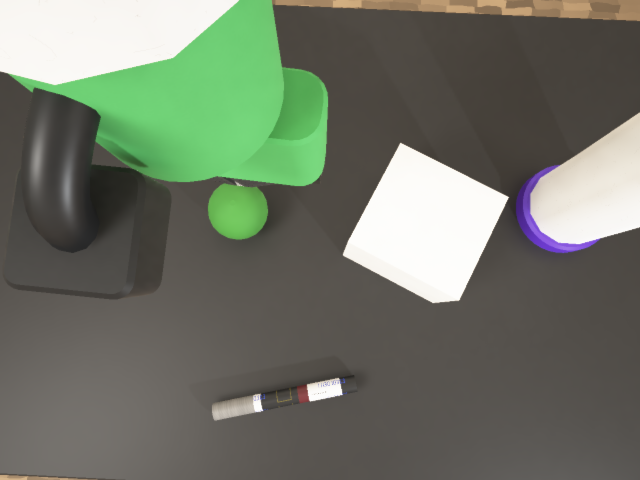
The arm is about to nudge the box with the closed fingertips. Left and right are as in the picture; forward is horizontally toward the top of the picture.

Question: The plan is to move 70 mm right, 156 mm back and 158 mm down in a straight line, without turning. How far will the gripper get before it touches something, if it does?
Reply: All the way
